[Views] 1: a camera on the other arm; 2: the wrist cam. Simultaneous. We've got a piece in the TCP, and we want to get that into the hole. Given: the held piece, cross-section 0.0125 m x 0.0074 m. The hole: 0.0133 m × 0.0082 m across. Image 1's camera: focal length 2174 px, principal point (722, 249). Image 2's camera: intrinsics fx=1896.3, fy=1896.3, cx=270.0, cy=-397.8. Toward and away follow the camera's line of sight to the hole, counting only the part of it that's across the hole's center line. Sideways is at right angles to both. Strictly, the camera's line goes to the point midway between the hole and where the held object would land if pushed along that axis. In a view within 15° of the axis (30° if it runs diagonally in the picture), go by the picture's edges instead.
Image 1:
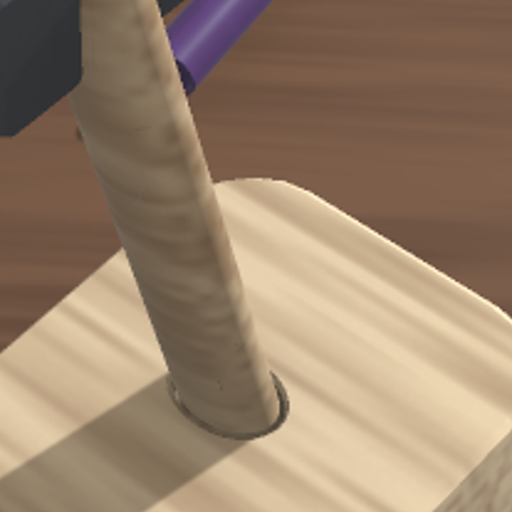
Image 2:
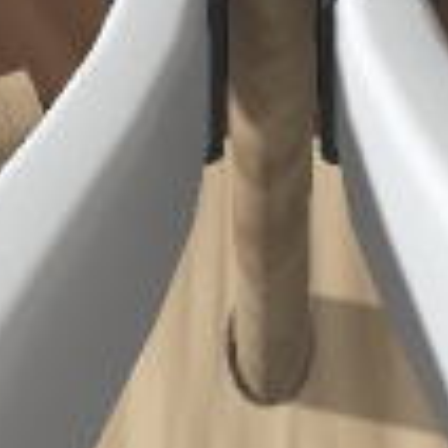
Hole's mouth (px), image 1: (227, 392)
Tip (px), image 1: (226, 393)
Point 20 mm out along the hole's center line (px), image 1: (184, 266)
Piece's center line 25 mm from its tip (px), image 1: (172, 232)
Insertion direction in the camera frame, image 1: [0.02, 0.62, 0.78]
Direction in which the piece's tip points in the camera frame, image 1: [0.02, 0.63, 0.78]
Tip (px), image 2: (271, 340)
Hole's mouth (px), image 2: (270, 342)
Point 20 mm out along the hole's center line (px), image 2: (270, 231)
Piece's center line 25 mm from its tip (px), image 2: (271, 200)
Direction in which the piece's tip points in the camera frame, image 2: [0.00, 0.77, 0.63]
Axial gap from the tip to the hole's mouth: 0.2 mm
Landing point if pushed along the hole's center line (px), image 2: (271, 341)
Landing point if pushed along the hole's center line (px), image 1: (226, 394)
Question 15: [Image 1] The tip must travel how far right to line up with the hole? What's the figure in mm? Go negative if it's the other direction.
0.1
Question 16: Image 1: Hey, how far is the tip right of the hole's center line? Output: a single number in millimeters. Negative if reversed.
-0.1
